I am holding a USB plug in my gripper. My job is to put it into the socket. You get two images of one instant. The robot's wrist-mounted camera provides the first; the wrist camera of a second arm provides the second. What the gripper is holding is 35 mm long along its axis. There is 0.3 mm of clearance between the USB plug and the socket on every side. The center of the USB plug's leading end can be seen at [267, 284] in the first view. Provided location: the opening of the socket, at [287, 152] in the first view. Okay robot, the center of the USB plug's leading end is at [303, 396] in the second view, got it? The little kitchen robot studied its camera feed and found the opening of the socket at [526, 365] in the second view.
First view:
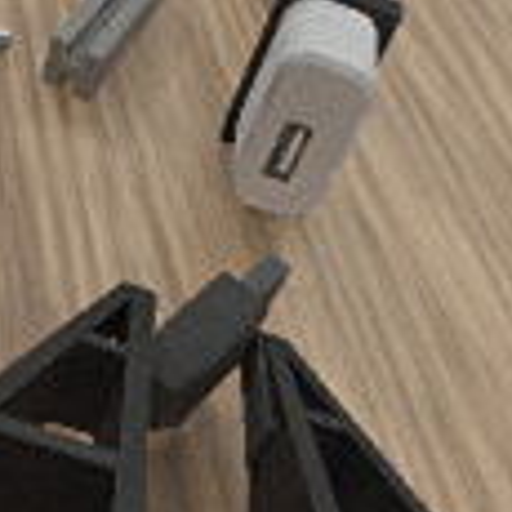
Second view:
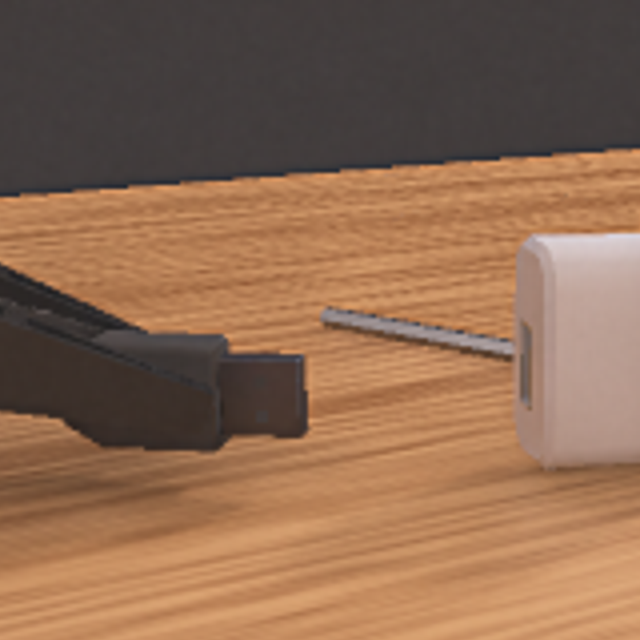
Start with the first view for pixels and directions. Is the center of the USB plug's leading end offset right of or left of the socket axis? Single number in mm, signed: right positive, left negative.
-0.7
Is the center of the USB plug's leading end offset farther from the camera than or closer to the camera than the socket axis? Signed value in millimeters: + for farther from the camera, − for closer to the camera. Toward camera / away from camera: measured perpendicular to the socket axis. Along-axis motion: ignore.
3.0
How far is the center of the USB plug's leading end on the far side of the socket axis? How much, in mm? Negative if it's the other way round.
3.0
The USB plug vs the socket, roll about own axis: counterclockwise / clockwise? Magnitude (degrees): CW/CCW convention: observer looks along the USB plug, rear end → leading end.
Clockwise, 1°
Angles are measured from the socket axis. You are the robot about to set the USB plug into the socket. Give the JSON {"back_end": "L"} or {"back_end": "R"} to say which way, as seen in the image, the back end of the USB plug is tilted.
{"back_end": "L"}
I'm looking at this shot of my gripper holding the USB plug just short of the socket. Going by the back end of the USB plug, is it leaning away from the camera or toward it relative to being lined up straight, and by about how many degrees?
Toward the camera, 6°
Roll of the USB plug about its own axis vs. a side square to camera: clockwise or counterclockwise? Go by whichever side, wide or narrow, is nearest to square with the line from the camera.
Counterclockwise
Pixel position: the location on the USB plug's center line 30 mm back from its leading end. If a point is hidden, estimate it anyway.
[167, 380]
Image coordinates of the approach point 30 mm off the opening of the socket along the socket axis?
[275, 253]
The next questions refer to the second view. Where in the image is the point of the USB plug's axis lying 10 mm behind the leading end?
[236, 393]
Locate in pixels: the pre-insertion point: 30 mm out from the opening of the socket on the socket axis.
[332, 374]
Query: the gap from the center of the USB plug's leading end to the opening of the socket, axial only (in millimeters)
34.4 mm
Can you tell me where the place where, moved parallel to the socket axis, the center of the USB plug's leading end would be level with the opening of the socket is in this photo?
[526, 385]
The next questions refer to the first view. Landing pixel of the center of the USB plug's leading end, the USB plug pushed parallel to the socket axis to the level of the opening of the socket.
[282, 165]
